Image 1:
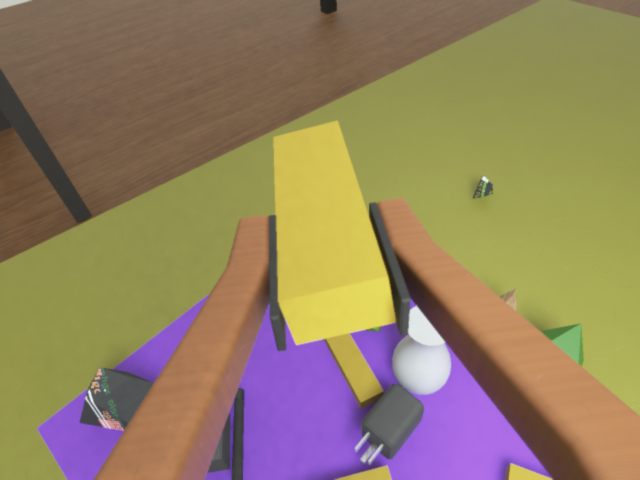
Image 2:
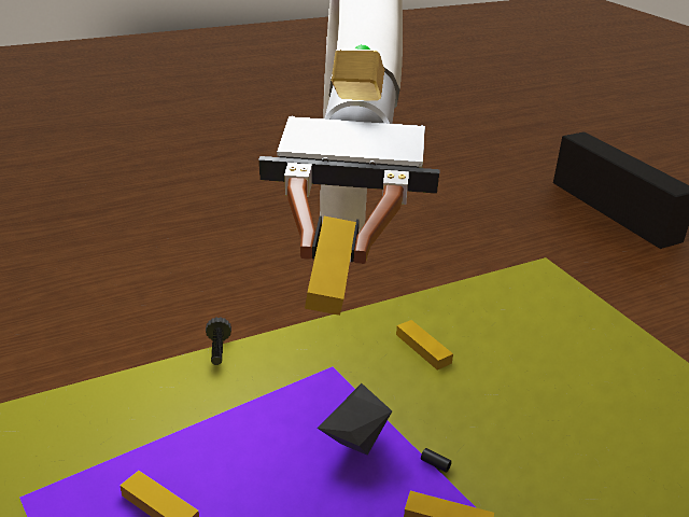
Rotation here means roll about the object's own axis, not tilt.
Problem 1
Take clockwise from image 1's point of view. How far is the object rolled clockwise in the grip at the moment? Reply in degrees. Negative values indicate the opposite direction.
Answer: -8
